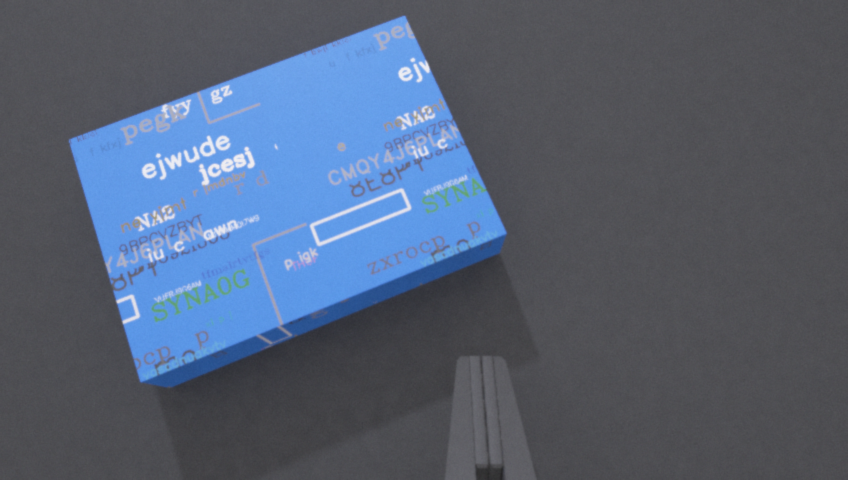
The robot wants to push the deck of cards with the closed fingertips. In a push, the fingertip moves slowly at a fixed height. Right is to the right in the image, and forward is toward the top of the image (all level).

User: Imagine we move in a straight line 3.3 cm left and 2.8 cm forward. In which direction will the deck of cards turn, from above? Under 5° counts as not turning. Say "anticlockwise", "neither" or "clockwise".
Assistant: neither

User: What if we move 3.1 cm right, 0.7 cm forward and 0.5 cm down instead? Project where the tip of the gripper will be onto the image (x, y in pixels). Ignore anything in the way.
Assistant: (618, 334)
